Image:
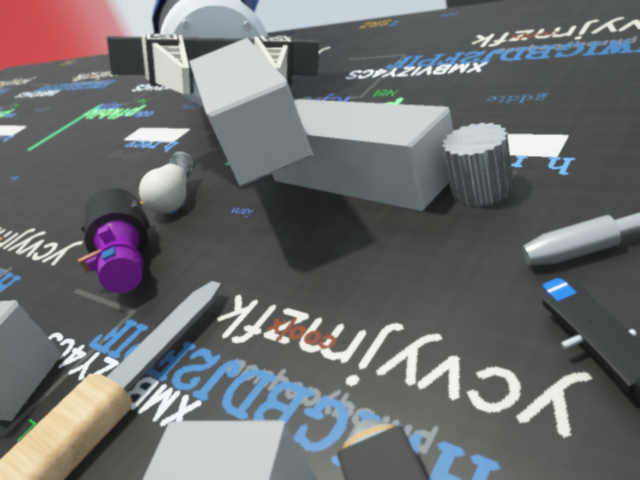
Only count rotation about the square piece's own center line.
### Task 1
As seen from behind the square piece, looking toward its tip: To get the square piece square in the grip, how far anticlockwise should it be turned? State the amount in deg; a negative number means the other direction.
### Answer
+22
